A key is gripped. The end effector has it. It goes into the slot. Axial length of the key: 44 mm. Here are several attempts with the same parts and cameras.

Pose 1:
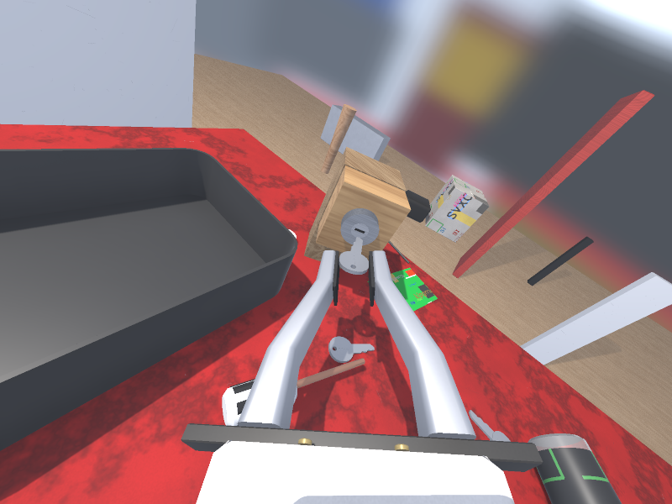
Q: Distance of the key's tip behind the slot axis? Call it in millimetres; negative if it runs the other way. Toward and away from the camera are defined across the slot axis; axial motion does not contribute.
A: 5
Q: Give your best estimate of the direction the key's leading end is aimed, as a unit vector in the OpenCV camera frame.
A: [0.16, -0.57, 0.81]

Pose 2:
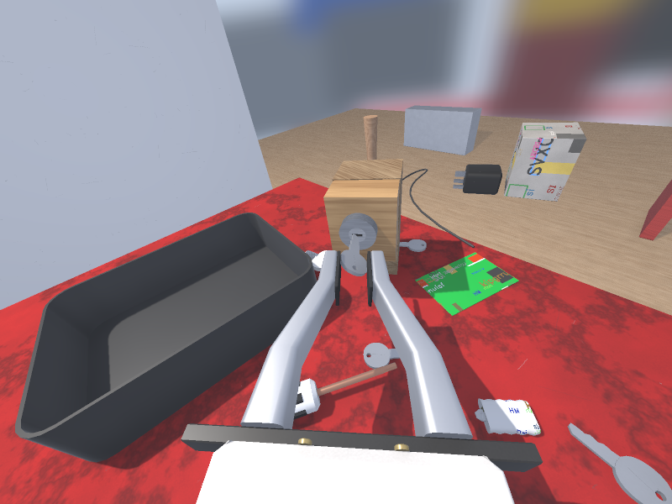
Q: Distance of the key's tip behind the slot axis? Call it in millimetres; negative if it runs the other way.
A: -2
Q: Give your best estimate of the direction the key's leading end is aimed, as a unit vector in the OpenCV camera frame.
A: [0.06, -0.64, 0.77]

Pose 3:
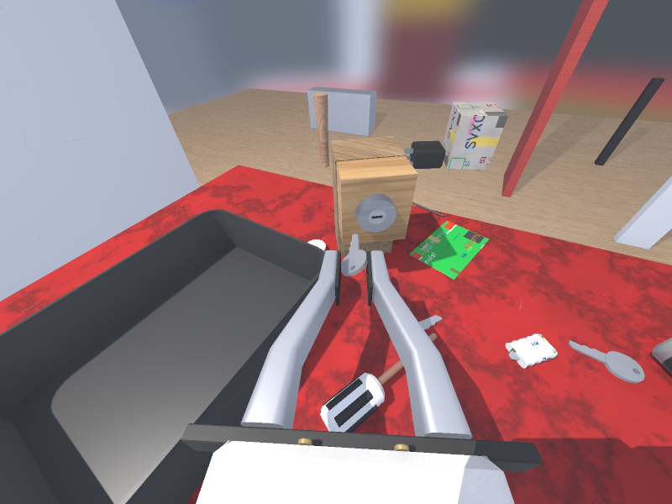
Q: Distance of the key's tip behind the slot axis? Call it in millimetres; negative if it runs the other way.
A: 7
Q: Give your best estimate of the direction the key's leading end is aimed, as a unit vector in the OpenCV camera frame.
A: [0.06, -0.64, 0.77]

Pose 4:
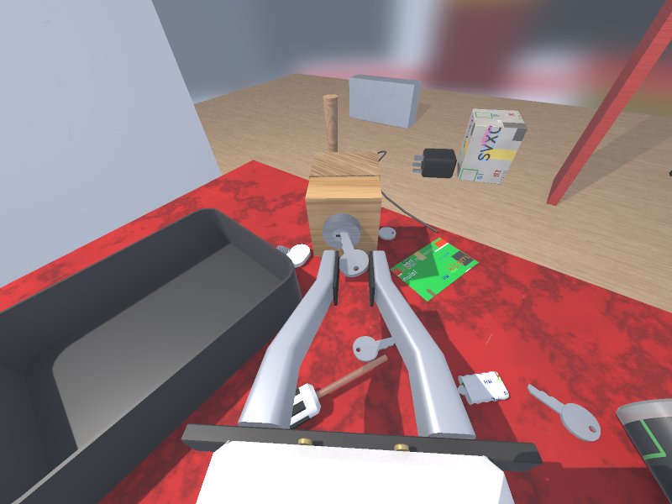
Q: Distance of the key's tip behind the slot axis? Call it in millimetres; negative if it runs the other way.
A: -3
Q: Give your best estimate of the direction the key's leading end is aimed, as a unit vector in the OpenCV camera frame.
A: [-0.25, -0.69, 0.69]

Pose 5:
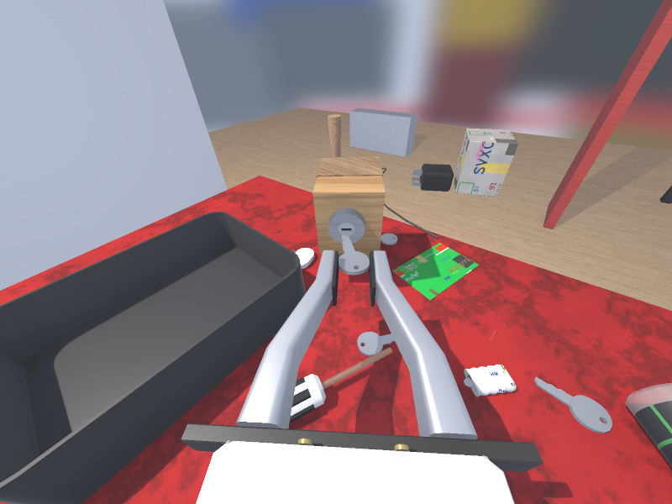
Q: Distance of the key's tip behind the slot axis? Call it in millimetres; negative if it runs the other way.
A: -1
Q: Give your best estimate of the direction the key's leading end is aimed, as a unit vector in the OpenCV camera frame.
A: [-0.21, -0.61, 0.76]

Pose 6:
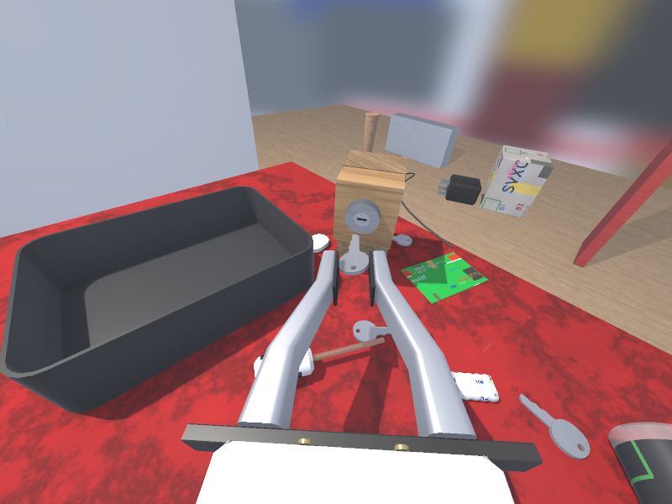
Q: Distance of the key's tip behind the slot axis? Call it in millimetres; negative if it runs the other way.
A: 0
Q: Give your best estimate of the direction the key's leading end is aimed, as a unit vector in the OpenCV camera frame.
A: [0.06, -0.64, 0.77]

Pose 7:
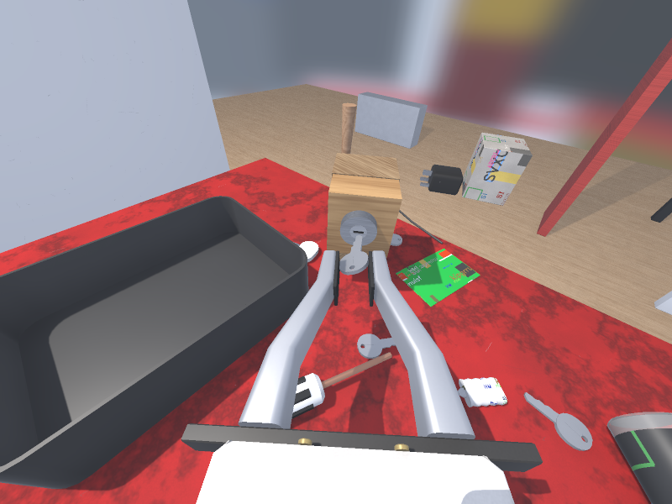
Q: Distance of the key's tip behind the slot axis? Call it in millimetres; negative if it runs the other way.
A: -2
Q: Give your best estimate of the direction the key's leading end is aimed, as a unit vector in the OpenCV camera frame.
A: [0.16, -0.61, 0.77]
